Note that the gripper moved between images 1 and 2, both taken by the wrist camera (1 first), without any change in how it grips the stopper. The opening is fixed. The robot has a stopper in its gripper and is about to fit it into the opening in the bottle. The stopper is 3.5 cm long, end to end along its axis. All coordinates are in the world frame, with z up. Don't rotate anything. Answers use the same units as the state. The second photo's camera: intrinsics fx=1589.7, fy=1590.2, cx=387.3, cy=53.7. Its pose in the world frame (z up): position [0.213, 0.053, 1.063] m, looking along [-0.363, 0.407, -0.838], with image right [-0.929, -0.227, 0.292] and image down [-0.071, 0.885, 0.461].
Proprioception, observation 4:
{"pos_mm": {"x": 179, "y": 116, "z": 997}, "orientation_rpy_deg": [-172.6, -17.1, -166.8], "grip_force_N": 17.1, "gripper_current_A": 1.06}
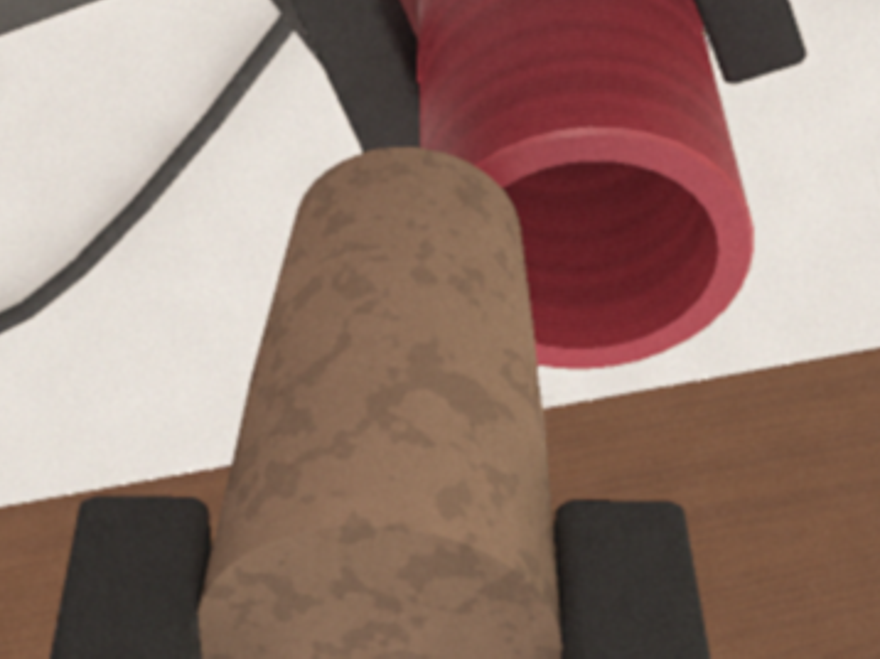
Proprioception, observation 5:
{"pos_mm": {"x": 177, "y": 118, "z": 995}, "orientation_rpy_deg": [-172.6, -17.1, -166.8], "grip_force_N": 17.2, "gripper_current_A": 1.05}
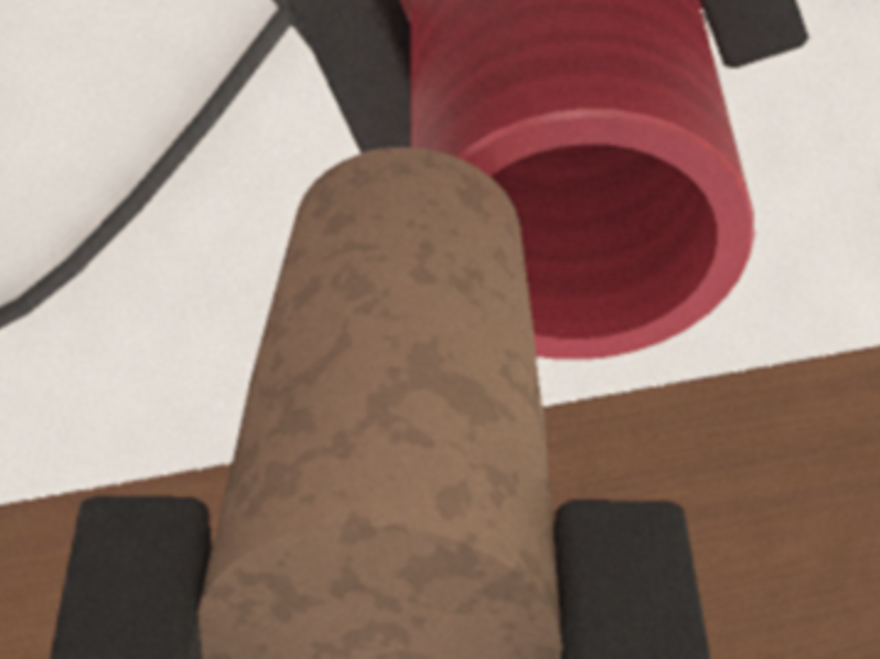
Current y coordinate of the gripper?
118 mm
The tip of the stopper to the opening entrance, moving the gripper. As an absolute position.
{"x": 164, "y": 116, "z": 998}
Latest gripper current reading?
1.05 A
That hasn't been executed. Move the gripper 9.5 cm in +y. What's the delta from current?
{"x": 0, "y": 95, "z": 0}
